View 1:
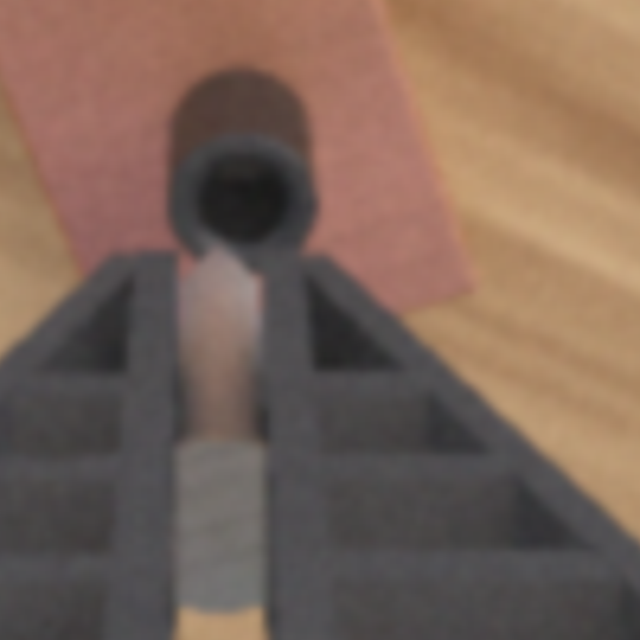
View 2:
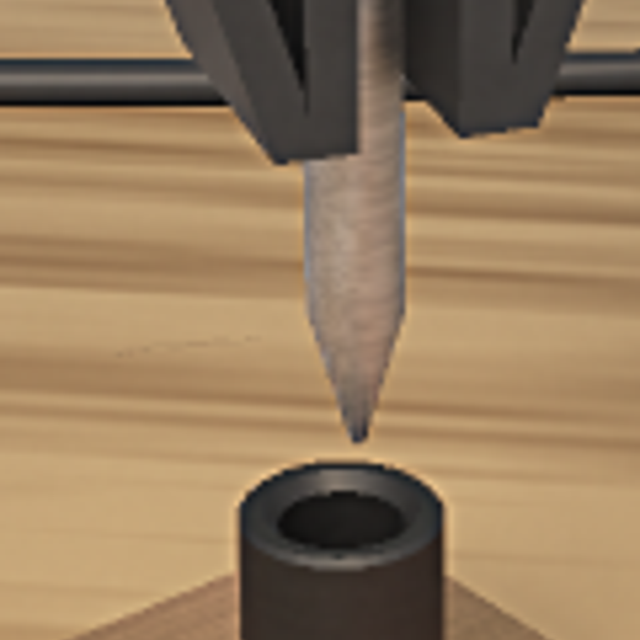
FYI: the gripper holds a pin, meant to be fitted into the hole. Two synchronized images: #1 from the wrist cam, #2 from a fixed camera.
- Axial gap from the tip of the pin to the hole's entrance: 2.9 mm
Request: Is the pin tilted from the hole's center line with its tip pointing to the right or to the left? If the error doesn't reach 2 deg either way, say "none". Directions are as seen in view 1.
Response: none
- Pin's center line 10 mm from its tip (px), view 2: [355, 285]
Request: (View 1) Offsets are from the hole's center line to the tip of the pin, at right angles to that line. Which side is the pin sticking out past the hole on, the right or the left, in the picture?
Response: left
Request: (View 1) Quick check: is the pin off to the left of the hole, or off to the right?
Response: It's off to the left.
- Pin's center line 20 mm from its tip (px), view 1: [219, 359]
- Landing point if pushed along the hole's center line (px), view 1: [219, 234]
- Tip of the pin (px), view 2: [357, 440]
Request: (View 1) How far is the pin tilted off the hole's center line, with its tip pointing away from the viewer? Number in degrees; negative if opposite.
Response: 0
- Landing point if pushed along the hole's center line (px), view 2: [358, 484]
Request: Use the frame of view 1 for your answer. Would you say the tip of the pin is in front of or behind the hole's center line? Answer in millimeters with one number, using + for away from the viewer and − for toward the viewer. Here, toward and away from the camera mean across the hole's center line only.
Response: 2.3
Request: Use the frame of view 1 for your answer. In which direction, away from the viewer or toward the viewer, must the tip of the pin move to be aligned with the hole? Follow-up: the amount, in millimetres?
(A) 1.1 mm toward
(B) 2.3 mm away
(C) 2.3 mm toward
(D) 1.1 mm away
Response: C
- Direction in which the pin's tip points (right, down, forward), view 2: [0.00, 0.84, 0.54]
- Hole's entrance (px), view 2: [340, 508]
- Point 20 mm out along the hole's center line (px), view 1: [245, 312]
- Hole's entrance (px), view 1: [242, 207]
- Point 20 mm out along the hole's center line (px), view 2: [334, 192]
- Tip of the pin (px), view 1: [219, 249]
